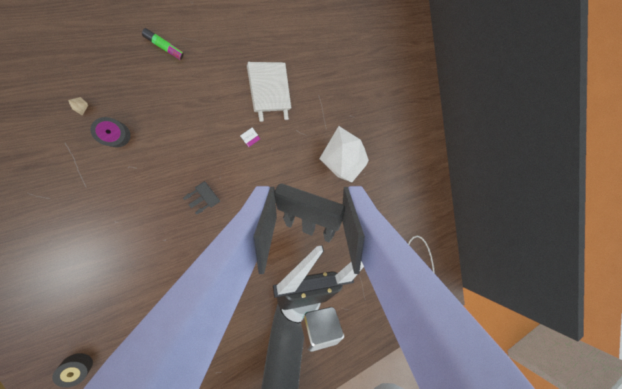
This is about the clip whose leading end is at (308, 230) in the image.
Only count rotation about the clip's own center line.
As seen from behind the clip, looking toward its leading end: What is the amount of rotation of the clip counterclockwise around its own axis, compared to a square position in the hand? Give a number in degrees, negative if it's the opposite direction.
-22
